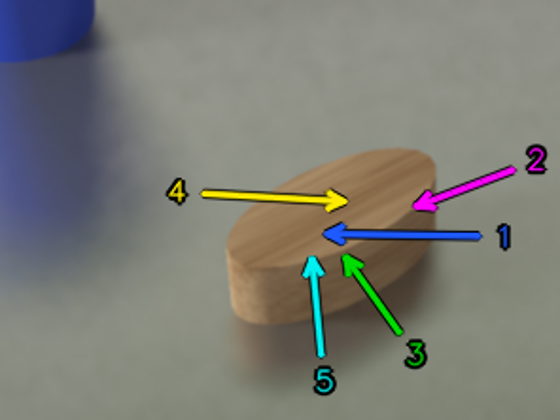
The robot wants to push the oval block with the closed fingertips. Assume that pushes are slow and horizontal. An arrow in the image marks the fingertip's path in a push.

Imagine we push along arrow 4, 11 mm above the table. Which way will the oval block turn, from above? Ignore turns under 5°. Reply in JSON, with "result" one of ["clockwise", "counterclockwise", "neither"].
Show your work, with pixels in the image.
The push goes from [204, 193] to [343, 201].
In the image, it goes mostly right.
The center of mass is at [334, 234].
The push's line passes above the center of mass.
Pushing right, above the center of mass, turns it clockwise.
Answer: {"result": "clockwise"}
